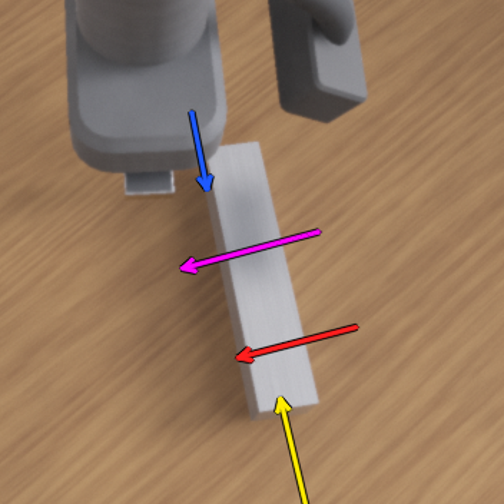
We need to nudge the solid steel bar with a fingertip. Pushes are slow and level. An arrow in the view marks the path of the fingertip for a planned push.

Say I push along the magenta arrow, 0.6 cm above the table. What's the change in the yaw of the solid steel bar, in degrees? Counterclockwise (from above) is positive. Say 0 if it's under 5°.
41
